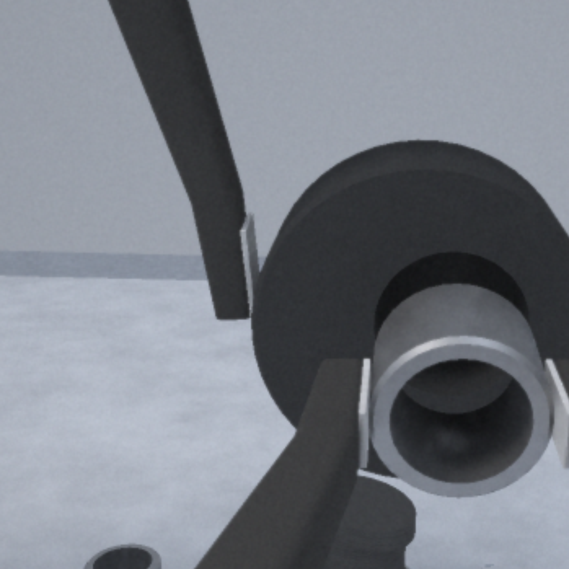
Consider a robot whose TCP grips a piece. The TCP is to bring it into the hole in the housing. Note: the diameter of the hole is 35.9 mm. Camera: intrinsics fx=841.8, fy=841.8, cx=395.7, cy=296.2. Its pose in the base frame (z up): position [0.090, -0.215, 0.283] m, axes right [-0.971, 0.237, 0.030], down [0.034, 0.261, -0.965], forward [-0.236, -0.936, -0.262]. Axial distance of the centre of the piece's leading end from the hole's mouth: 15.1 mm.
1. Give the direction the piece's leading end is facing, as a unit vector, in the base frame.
[-0.25, -0.96, 0.13]
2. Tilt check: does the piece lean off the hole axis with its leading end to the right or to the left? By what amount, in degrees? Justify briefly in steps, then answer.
Leading end at (454, 359)
20 mm back along its center line: (459, 406)
If it were straight, that would be at (461, 403)
The difference has a component of 2.3 px to the left
At about 5.23 px/mm, that's 2.3 / 5.23 = 0.4 mm
Its tail end leans asin(0.4 / 20) = 1° that way, so its leading end points to the right
So: Right, 1°
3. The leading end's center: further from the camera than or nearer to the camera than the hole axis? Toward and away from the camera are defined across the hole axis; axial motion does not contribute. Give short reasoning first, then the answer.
Leading end at (454, 359), hole at (451, 326)
Gap along the axis ≈ 15.1 mm
Pushed straight in, it lands at (450, 331)
Its miss has a component of 5.3 px further from the camera
Scale that way ≈ 4.0 px/mm
Offset = 5.3 / 4.0 = 1.3 mm
So: Further
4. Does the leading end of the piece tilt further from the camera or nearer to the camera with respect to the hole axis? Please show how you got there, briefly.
If it were straight, the piece would be seen about 25° from end-on
It's seen about 27° from end-on
Its tail end leans 27 - 25 = 2° further from the camera, so its leading end points nearer to the camera
So: Nearer
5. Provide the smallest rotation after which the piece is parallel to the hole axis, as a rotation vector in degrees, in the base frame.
[2, 0, 1]
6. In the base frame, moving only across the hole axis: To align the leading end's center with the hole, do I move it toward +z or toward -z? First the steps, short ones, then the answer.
Move to the right ≈ 0.4 mm, along [-0.95, 0.25, 0.19]
Move further from the camera ≈ -1.3 mm, along [-0.21, -0.04, -0.98]
z: 0.4 × 0.19 + -1.3 × -0.98 = 1.4 mm
So: +z
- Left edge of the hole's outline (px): (374, 337)
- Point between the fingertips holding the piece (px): (457, 384)
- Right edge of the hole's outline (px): (529, 314)
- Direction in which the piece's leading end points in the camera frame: [0.02, -0.39, 0.92]
